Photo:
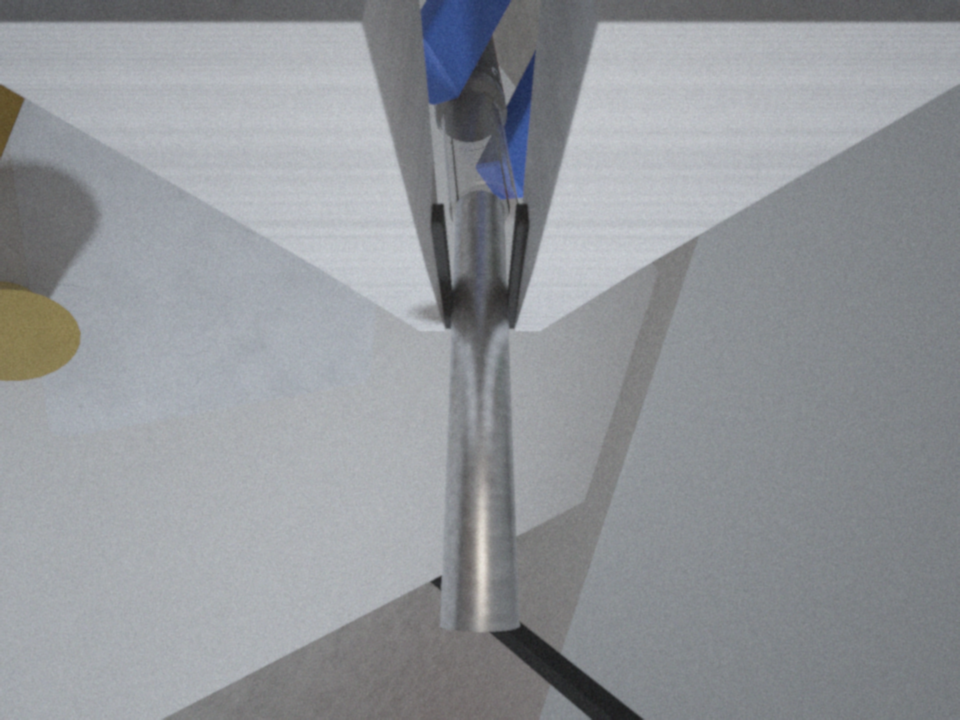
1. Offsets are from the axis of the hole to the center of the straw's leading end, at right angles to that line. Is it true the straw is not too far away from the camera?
Yes

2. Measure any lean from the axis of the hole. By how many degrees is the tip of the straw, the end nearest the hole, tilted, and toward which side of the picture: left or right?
5° to the right

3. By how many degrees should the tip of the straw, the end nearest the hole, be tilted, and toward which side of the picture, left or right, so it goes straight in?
5° to the left

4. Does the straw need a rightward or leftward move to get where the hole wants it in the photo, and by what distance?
Rightward, 0.8 mm

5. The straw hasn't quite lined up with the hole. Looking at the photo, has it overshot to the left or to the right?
It has overshot to the left.
